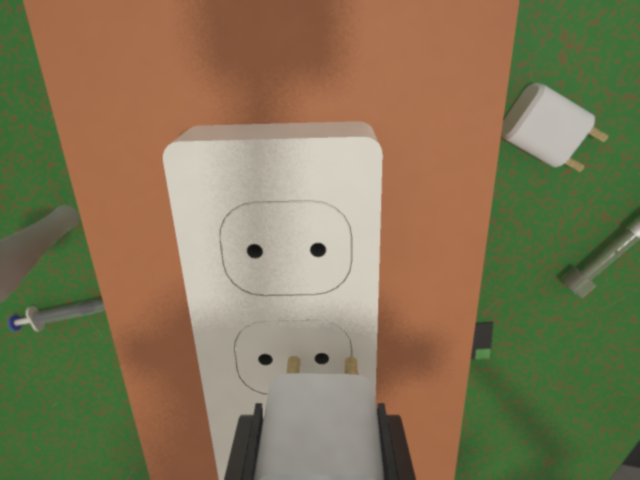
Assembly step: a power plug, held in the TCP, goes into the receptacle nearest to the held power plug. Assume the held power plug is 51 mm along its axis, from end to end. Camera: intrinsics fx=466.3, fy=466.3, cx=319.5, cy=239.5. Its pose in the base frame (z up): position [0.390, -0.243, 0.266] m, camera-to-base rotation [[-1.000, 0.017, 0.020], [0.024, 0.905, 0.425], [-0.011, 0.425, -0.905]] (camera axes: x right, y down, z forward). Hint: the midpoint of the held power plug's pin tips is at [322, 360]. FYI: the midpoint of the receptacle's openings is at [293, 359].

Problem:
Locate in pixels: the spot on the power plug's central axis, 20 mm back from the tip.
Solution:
[321, 406]
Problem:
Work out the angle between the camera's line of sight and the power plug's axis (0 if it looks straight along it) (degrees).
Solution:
43
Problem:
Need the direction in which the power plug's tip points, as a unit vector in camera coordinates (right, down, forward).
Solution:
[0.02, -0.47, 0.88]
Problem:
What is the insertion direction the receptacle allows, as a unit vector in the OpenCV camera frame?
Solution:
[0.01, -0.42, 0.91]
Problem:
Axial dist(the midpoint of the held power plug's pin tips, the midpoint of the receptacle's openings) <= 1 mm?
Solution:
yes
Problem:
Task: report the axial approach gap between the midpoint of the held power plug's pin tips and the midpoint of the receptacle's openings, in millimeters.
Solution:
0
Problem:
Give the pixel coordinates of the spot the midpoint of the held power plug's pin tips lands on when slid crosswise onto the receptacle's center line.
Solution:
[293, 359]
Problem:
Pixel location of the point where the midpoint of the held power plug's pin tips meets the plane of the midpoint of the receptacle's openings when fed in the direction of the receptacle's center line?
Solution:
[322, 359]
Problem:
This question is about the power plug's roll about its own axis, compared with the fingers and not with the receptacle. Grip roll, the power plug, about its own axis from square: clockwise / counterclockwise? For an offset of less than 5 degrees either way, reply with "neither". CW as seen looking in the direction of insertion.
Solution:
neither
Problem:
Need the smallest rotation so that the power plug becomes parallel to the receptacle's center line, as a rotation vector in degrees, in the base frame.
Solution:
[3, -1, 0]
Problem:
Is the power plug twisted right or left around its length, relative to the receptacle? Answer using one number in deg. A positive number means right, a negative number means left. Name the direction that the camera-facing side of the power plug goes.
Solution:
2
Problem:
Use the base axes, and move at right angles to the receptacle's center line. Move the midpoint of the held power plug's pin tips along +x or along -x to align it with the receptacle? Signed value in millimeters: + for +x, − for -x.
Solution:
10
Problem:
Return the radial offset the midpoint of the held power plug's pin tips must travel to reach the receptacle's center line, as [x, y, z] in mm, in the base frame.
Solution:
[9.7, -0.3, 0.0]
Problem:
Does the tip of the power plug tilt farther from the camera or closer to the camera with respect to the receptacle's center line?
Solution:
closer
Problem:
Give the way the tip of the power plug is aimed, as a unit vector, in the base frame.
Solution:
[-0.01, -0.05, -1.00]
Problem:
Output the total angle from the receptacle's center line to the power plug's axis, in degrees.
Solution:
3
